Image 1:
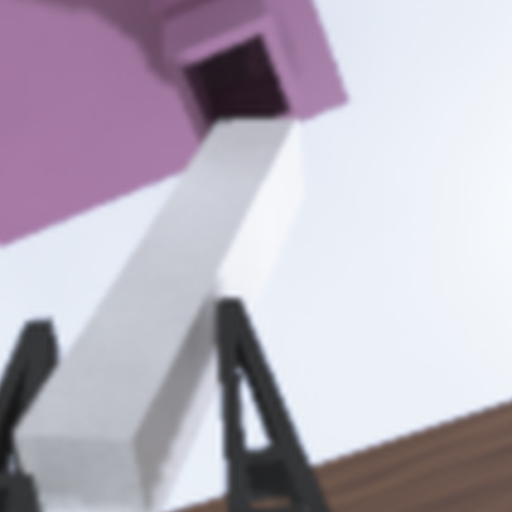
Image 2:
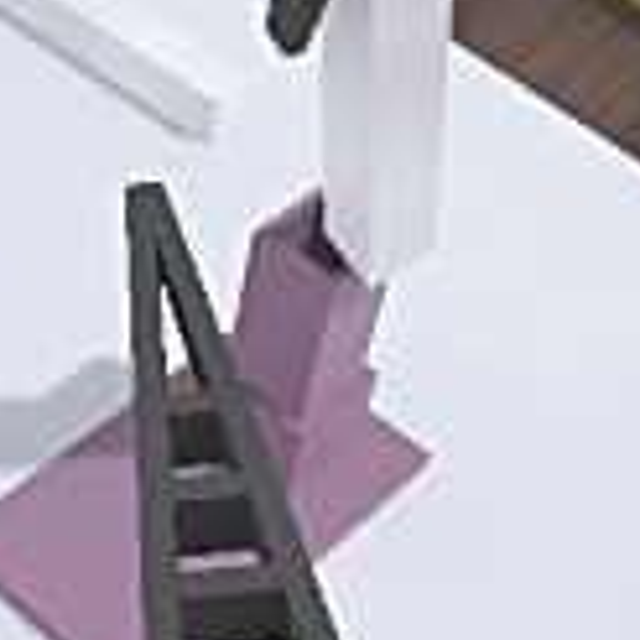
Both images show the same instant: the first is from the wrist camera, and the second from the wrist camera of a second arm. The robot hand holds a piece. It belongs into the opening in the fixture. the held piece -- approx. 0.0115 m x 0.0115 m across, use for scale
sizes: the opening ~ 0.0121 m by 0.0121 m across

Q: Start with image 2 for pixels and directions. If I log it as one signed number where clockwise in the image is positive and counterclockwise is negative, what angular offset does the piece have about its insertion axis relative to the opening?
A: 16°

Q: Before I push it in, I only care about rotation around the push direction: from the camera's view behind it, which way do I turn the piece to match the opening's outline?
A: Counterclockwise

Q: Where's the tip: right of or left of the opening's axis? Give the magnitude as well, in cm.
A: right, 0.78 cm

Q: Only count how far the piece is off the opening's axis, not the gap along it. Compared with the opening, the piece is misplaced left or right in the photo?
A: Right

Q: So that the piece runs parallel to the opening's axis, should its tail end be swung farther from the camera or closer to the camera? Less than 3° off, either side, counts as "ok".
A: farther

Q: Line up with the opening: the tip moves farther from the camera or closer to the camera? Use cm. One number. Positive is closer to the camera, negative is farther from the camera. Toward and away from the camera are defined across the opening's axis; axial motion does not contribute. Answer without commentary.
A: -0.45

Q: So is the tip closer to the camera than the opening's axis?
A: yes

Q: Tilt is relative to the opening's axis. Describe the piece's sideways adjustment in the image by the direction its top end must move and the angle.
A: Right, 8°

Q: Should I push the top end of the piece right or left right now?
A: Right
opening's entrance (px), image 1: [237, 89]
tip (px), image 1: [261, 158]
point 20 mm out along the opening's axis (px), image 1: [244, 126]
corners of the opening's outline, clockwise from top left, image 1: [181, 67], [261, 32], [292, 111], [214, 144]
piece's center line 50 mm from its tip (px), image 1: [163, 339]
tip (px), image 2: [380, 241]
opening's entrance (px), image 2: [326, 235]
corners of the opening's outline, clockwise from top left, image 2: [270, 232], [320, 197], [382, 239], [332, 276]
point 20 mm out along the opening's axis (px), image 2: [350, 133]
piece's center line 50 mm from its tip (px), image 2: [383, 12]
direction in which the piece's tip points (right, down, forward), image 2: [0.14, 0.50, 0.85]
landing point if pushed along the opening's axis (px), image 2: [372, 268]
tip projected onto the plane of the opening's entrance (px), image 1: [259, 147]

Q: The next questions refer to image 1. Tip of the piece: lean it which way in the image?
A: Left

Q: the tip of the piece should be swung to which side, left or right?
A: left
